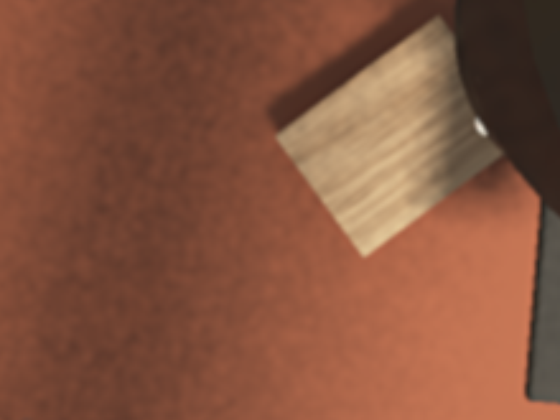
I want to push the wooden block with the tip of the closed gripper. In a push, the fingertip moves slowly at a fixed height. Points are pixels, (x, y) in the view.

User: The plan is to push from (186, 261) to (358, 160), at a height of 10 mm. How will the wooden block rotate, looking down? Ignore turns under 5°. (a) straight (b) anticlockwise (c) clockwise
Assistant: a
